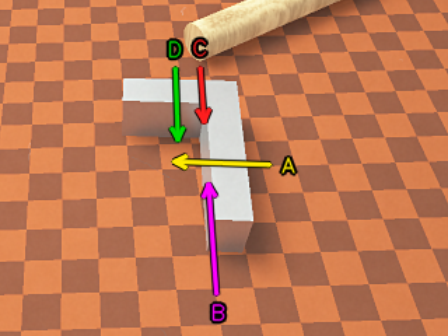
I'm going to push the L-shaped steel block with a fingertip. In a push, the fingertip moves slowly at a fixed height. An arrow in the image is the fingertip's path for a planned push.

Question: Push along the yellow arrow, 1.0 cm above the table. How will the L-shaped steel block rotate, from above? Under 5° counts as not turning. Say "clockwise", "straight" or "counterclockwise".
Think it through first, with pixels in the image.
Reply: The push goes from (269, 164) to (174, 161).
In the image, it goes mostly left.
The center of mass is at (201, 143). Projected to the push's height, it's at (200, 149).
The push's line passes below the center of mass.
Pushing left, below the center of mass, turns it clockwise.
Answer: clockwise
